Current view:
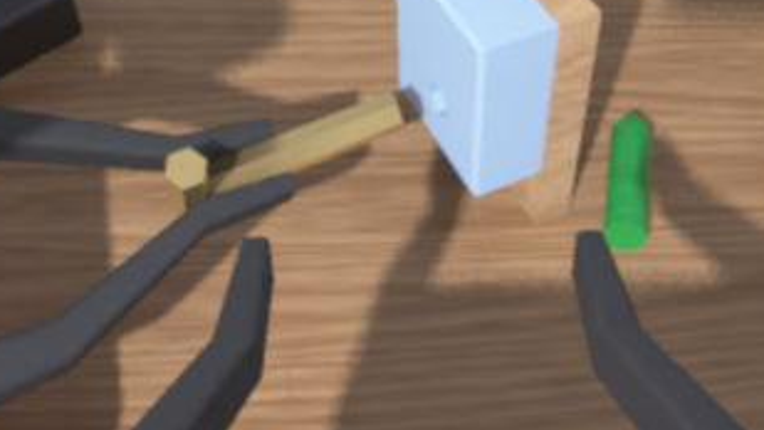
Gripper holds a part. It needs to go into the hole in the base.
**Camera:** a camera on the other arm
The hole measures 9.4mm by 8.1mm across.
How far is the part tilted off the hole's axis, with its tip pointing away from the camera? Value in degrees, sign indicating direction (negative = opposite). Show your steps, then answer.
If it were straight, the part would be seen about 74° from end-on
It's seen about 73° from end-on
Its rear end leans 74 - 73 = 1° toward the camera, so its tip points away from the camera
=> +1
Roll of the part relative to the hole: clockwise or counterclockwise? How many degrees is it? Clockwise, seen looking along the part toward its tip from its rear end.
Can't tell exactly from this view: probably between 28° clockwise and 2° counterclockwise. I'd look again from closer, or from another side.
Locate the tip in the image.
(395, 110)
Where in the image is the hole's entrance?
(437, 98)
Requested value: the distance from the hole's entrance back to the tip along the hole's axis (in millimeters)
10.3 mm
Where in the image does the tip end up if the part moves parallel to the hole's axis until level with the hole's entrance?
(437, 95)
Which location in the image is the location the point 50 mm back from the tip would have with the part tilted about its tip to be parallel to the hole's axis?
(179, 190)
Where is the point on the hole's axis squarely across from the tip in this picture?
(395, 113)
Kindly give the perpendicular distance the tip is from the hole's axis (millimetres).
0.9 mm
